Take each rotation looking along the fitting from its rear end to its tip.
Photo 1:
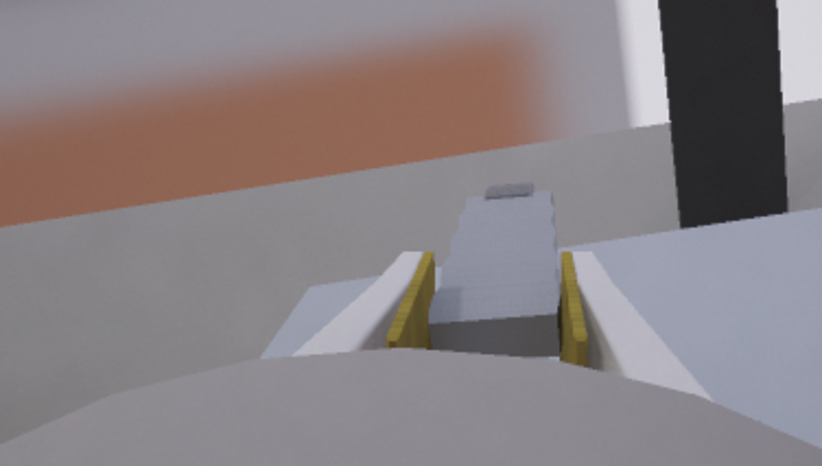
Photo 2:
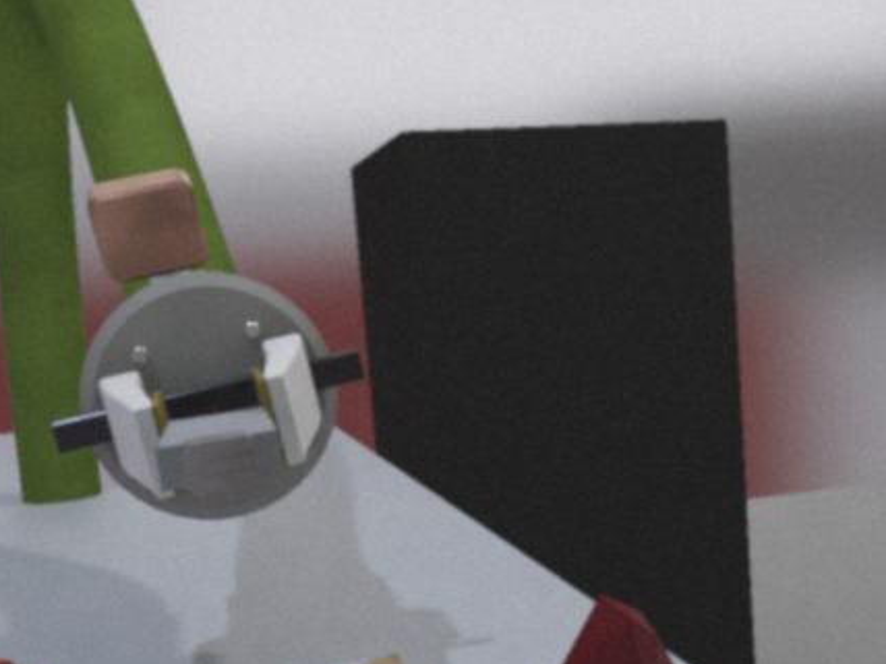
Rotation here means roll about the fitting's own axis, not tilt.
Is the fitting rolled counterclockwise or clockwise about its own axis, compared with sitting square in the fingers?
Counterclockwise
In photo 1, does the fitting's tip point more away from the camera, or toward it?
Away
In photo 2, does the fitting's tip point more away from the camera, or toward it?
Toward
